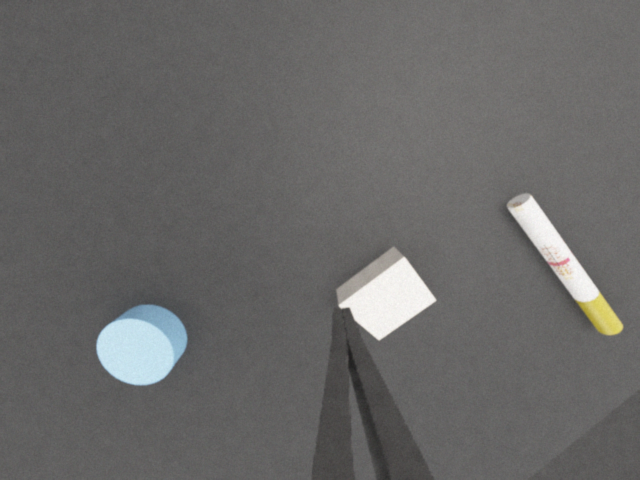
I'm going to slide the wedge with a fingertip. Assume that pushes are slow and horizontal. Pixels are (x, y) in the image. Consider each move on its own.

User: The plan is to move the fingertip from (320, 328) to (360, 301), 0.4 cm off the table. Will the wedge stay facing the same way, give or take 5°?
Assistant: Yes

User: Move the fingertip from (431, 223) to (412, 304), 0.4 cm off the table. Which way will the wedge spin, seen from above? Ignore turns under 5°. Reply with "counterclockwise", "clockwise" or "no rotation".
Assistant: clockwise

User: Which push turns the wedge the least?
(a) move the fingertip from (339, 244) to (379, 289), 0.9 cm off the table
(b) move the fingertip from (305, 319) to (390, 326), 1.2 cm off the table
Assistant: (a)

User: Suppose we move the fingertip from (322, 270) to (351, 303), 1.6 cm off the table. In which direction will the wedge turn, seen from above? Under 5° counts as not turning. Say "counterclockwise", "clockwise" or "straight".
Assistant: counterclockwise

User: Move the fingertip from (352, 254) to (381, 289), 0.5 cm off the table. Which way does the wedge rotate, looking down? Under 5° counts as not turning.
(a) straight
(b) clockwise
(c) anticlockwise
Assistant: a

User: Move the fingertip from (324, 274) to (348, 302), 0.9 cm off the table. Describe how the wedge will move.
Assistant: It slides, and turns counterclockwise by about 20° (seen from above).

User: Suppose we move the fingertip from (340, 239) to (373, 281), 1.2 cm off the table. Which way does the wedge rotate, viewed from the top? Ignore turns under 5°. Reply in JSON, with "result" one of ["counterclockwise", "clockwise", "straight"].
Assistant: {"result": "straight"}
